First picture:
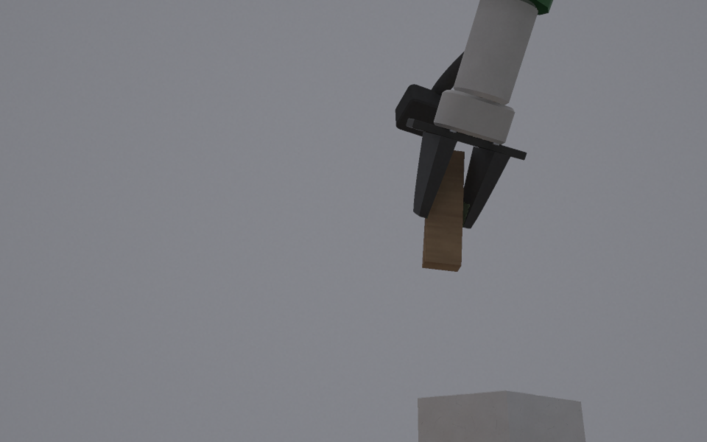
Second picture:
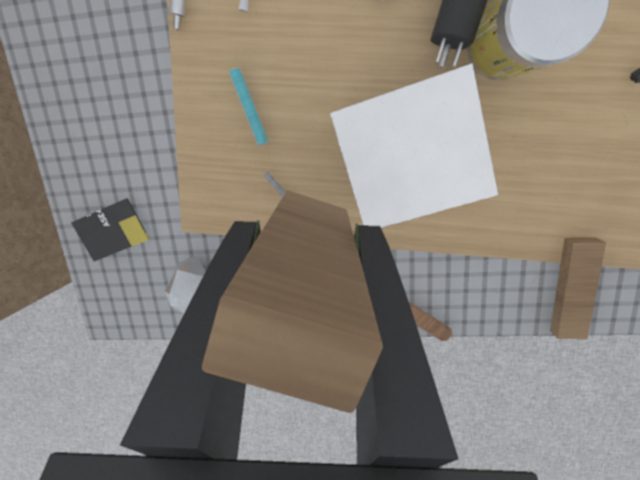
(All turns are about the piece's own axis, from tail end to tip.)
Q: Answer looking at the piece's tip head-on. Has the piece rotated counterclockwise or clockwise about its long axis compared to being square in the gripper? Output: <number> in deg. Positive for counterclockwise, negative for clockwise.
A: 17

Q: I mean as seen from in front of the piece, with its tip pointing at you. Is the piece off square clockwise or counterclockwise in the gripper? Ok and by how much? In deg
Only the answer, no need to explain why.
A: 17° counterclockwise

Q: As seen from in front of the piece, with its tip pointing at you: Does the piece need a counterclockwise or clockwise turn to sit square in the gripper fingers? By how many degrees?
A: 17° clockwise

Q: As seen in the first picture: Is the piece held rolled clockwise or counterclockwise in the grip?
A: counterclockwise
